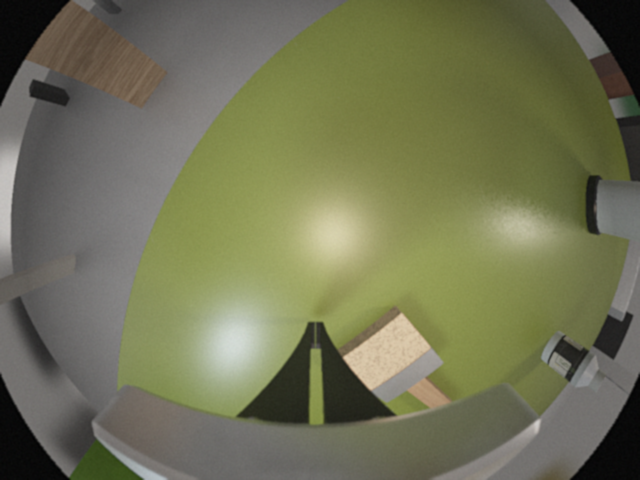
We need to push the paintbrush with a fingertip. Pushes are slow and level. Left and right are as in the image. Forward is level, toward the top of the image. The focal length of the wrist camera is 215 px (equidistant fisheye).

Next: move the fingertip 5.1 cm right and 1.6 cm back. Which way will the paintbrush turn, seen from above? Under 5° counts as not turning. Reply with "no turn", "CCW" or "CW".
CW

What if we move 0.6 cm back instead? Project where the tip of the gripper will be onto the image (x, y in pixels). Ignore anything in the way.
(315, 331)

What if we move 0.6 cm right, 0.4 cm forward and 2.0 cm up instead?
(327, 336)
